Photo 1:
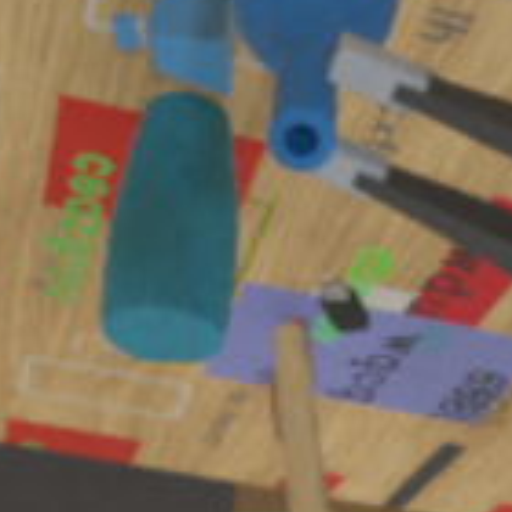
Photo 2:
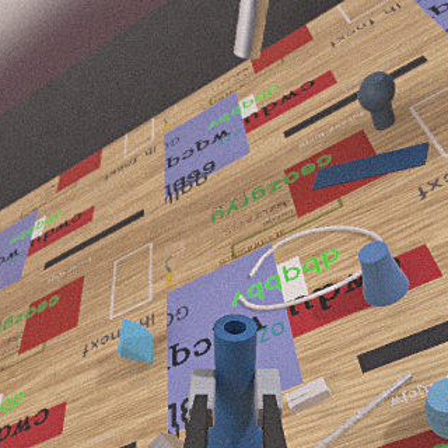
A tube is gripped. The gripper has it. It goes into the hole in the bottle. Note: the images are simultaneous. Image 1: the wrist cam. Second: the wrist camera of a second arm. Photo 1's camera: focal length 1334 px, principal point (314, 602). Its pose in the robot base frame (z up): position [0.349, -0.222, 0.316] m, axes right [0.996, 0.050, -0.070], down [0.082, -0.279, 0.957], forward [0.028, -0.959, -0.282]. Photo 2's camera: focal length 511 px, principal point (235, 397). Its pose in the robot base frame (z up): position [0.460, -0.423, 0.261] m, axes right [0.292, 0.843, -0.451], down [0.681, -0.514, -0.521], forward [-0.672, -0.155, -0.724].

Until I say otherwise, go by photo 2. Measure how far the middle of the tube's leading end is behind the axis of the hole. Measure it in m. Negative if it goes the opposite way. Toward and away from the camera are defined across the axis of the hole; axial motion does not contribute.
-0.0004
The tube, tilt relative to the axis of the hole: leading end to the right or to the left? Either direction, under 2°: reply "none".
left
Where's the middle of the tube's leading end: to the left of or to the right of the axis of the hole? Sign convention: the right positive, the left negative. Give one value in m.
+0.0023
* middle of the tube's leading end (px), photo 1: (289, 339)
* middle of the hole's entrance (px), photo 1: (301, 140)
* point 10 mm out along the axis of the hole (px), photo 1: (298, 166)
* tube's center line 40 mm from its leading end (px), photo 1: (306, 487)
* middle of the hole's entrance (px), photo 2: (235, 327)
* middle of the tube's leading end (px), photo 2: (246, 54)
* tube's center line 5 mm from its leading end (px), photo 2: (251, 24)
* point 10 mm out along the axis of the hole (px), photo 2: (235, 298)
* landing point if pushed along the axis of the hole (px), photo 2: (243, 328)
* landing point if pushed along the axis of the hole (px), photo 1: (307, 130)
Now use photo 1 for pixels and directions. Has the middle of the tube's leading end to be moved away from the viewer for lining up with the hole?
yes
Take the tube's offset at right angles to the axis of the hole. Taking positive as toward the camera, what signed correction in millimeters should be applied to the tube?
-2.1 mm
